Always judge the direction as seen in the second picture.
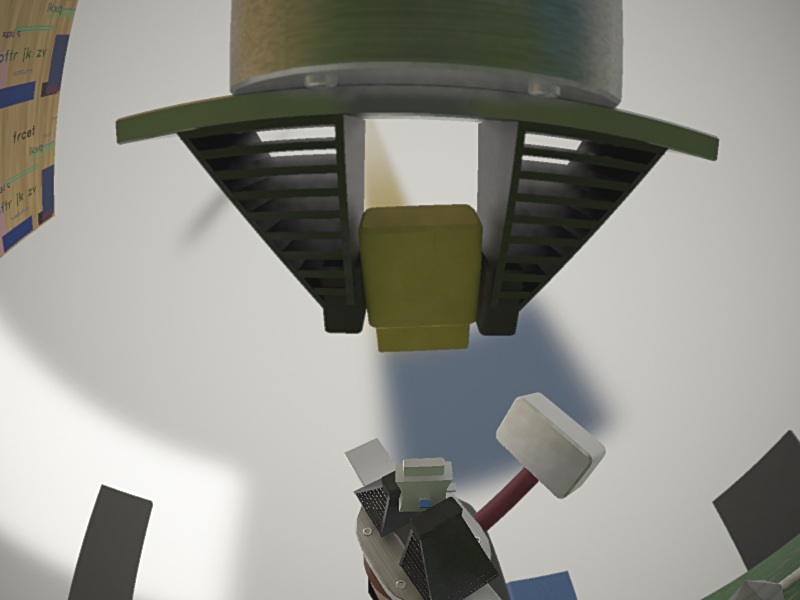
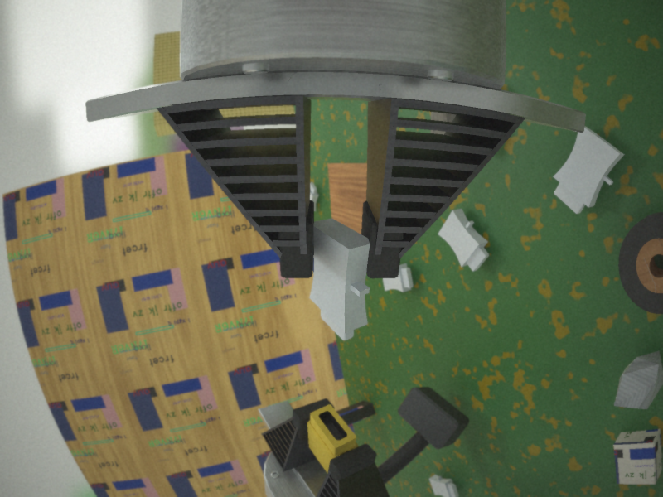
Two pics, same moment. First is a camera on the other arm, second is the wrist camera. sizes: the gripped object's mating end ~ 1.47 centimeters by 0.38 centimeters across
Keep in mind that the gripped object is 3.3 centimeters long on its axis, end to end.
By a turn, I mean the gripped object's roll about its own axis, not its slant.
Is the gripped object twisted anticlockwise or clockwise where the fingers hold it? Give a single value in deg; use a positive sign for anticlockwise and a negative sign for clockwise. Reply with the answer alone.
31
